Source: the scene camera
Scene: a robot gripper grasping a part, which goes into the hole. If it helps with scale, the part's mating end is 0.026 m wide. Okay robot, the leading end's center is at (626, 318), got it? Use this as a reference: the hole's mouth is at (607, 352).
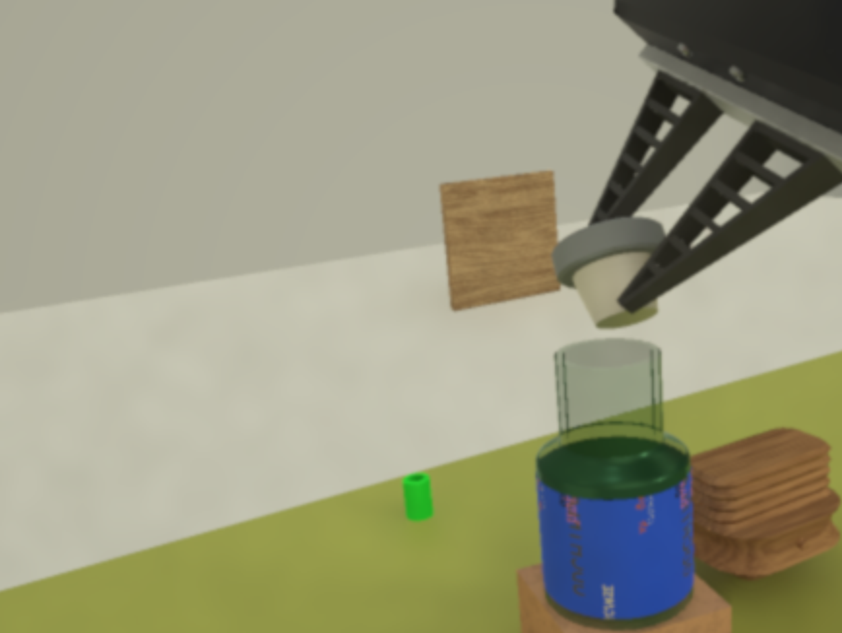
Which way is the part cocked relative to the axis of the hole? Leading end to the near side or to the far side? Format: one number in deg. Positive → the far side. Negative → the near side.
-29

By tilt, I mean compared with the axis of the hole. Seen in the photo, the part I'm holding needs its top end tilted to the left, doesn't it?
No

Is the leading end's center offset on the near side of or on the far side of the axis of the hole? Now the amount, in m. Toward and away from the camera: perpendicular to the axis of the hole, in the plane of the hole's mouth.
Far side, 0.0156 m

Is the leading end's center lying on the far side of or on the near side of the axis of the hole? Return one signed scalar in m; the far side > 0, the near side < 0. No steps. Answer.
+0.0156

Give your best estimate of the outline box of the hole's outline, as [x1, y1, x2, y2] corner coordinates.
[562, 340, 652, 366]

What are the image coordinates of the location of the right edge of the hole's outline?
(652, 351)

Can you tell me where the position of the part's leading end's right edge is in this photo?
(658, 311)

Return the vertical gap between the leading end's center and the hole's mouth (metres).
0.0060 m

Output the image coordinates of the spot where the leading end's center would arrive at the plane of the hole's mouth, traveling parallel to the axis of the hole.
(627, 337)
